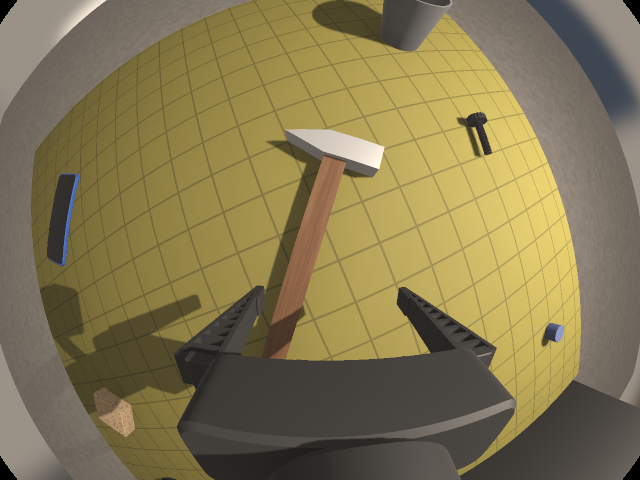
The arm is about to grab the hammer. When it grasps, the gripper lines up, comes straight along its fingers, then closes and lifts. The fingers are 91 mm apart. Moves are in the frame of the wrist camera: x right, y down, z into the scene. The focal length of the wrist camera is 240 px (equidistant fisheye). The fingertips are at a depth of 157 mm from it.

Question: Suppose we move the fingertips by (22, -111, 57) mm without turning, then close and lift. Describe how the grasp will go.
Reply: The fingers miss it, and close on air.

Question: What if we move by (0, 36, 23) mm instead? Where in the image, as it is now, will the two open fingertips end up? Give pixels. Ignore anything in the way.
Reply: (272, 331) and (385, 331)

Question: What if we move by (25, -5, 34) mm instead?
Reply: (305, 279) and (412, 279)
